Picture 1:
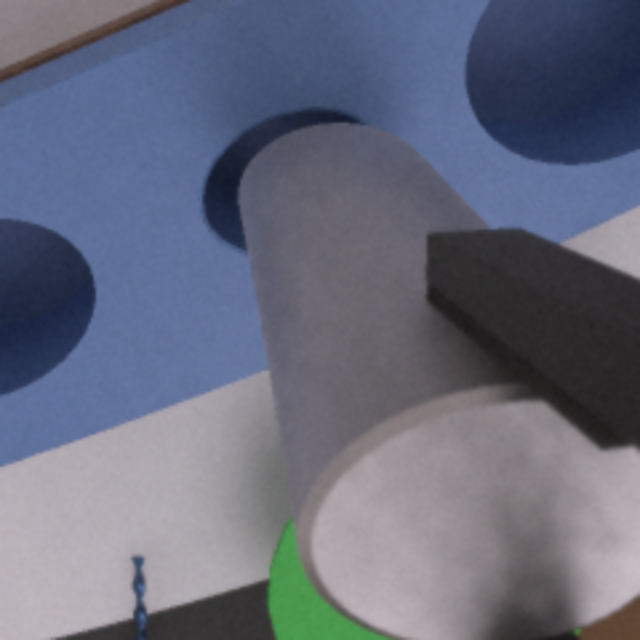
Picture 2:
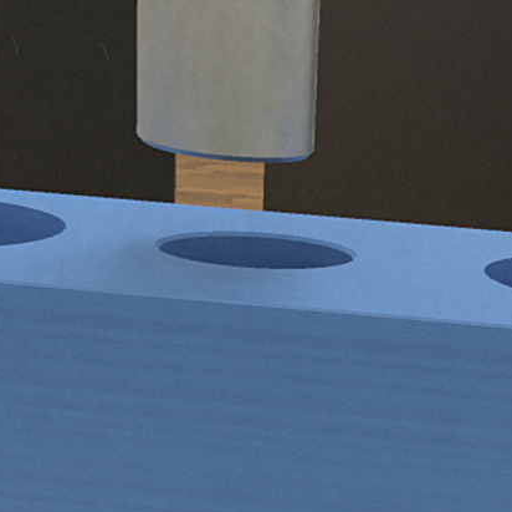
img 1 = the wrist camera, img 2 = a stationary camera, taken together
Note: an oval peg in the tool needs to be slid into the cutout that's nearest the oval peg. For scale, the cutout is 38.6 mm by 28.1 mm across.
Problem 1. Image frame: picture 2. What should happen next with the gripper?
Turn the oval peg 23° anticlockwise, as seen from its back end. Shift the oval peg 6.6 mm to the right and 1.3 mm toward the viewer. Then guide it straight in.
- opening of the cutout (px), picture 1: (294, 183)
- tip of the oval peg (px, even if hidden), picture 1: (336, 192)
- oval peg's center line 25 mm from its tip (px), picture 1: (354, 225)
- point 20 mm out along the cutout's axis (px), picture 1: (304, 207)
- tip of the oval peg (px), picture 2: (224, 147)
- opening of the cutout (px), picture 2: (256, 249)
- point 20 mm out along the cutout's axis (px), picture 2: (259, 148)
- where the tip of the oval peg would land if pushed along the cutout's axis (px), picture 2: (222, 246)
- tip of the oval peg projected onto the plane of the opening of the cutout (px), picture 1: (324, 170)
